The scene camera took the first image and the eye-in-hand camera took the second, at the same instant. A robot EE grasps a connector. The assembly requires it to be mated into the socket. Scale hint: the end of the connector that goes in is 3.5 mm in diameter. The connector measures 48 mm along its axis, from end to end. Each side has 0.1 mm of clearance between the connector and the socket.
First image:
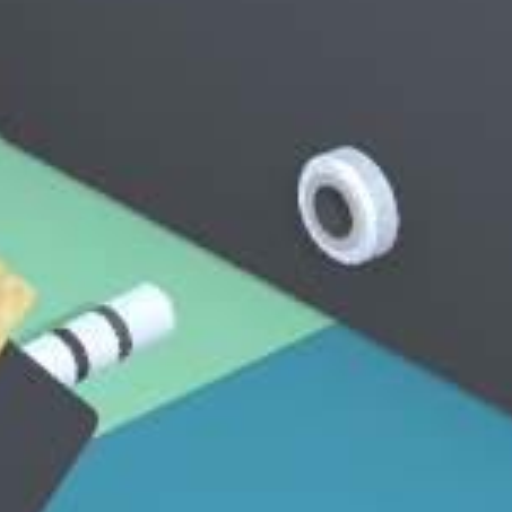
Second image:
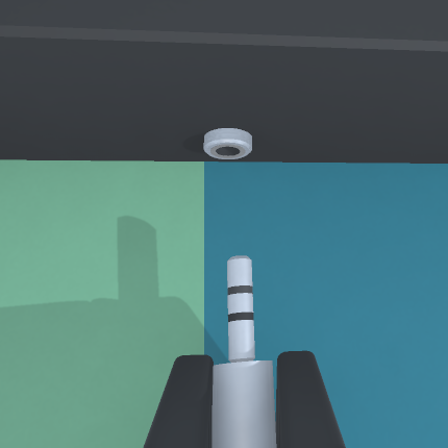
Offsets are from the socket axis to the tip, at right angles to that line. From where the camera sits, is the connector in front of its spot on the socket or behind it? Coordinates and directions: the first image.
in front
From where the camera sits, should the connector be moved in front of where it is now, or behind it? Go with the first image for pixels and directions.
behind
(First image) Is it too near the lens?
Yes
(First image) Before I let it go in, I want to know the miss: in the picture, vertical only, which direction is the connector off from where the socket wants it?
Down
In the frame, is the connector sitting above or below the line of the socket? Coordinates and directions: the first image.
Below
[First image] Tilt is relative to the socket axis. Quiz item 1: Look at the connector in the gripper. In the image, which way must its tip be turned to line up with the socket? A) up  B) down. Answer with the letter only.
B
